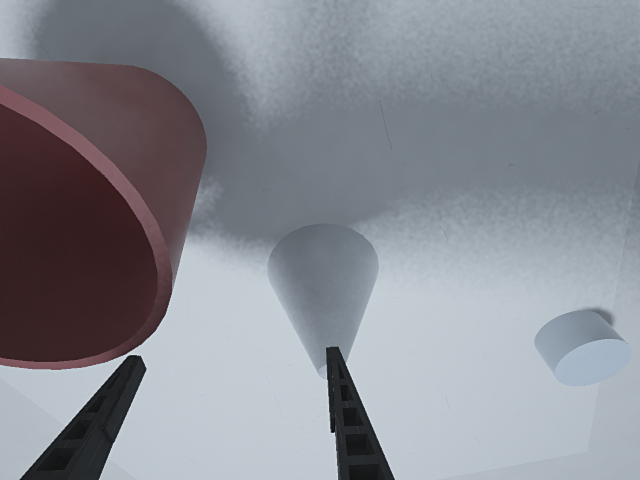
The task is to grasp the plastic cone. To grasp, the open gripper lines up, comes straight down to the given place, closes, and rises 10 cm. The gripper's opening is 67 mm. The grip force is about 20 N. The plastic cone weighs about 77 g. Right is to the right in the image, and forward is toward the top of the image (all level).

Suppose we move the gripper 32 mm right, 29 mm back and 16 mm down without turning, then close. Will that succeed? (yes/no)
no
